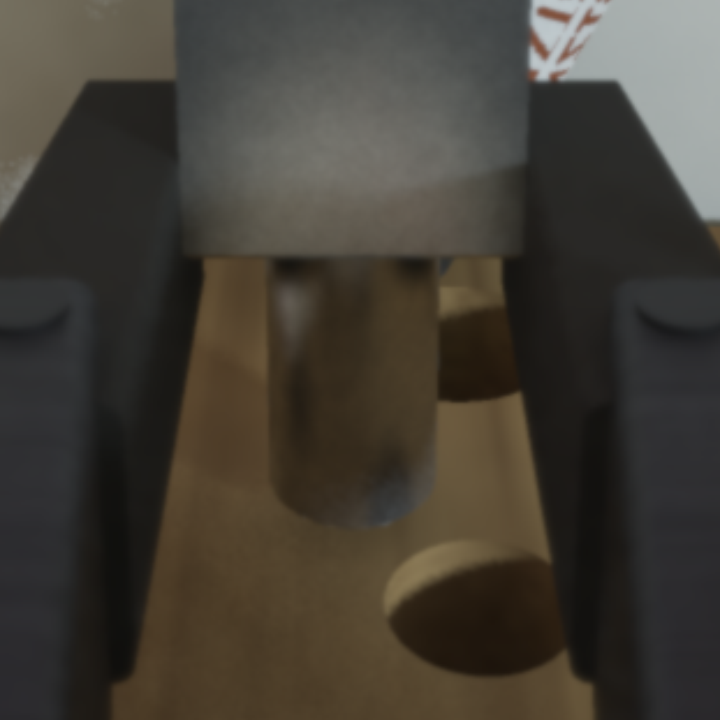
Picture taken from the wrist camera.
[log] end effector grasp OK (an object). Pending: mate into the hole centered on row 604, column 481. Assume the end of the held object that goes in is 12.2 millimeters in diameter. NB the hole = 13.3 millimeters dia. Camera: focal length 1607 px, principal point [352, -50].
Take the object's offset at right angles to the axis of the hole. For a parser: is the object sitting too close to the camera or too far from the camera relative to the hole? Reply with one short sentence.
It is too far from the camera.
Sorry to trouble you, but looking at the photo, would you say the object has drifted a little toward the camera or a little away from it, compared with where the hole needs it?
away
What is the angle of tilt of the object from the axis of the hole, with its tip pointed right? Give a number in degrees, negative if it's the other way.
0
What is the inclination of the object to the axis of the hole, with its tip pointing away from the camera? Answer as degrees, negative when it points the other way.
0
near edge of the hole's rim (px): [484, 677]
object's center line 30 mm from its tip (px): [352, 108]
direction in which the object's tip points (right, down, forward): [0.00, 0.95, 0.31]
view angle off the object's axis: 53°
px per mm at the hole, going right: 14.8
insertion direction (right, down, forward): [0.00, 0.95, 0.31]
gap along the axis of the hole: 2 mm
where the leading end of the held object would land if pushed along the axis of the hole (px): [352, 510]
